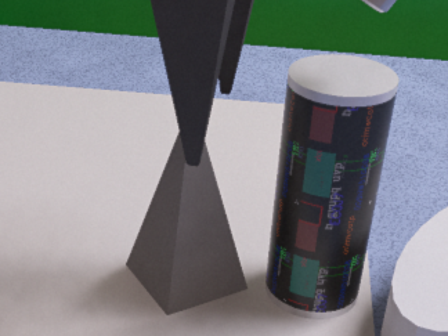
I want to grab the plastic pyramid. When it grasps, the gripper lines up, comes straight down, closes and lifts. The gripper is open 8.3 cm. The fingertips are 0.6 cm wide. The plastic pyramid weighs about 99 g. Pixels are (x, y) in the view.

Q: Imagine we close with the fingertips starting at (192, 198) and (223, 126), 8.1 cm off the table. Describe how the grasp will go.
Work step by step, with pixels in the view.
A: Way in: clear.
The fingers overlap it by 1.0 cm from their tips.
They meet a corner or a slope.
That's too steep for friction to hold.
Answer: It slips out as the fingers close.
